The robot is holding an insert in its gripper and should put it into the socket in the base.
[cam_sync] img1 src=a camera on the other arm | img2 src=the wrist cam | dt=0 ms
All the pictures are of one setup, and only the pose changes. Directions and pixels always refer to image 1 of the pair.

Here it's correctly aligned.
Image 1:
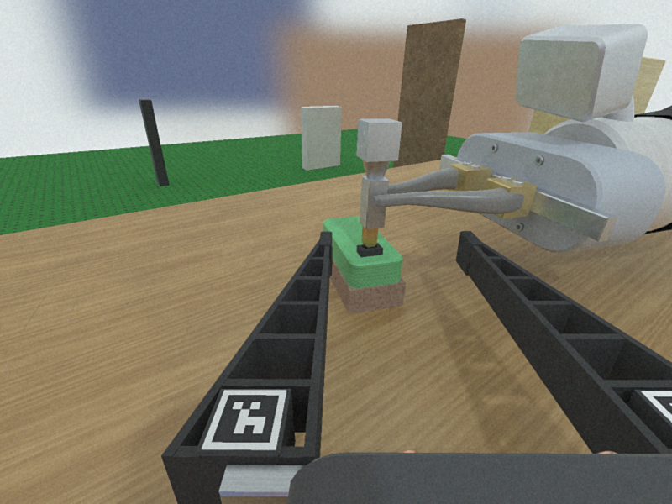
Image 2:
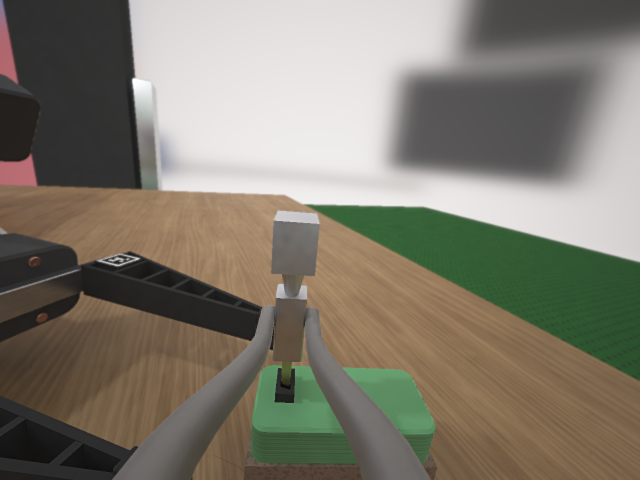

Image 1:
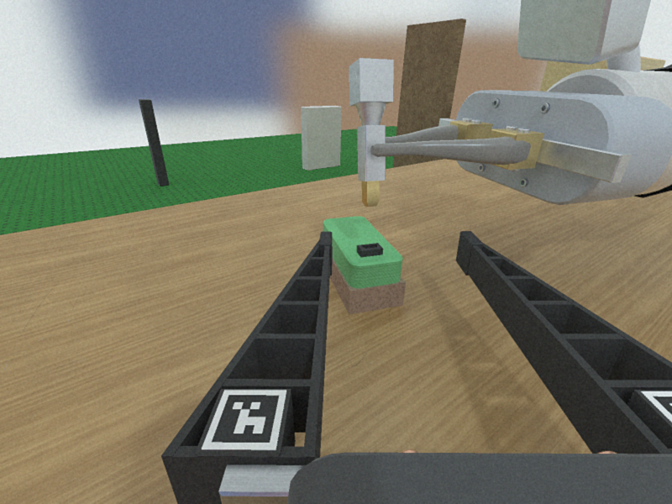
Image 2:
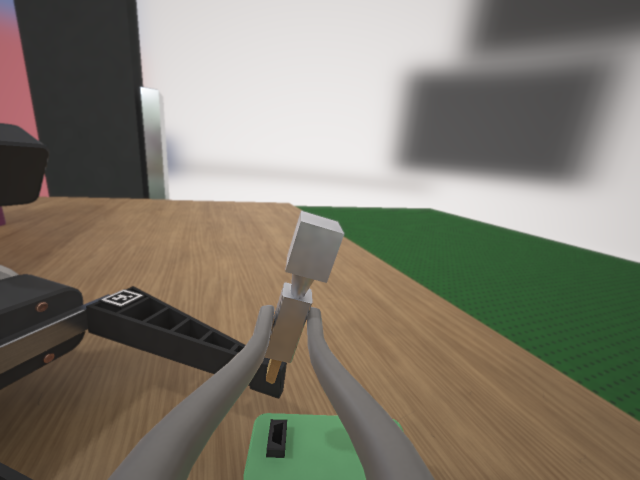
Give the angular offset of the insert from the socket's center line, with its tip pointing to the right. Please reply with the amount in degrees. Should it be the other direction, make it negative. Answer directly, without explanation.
4.8
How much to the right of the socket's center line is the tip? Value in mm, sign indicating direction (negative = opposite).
-0.7
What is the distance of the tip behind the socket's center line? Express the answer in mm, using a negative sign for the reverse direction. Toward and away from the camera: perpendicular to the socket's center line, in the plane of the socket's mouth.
-5.1
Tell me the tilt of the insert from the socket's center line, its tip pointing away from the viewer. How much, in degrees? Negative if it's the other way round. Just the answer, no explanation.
-11.9
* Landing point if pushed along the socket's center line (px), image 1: (368, 250)
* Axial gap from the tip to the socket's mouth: 25.4 mm
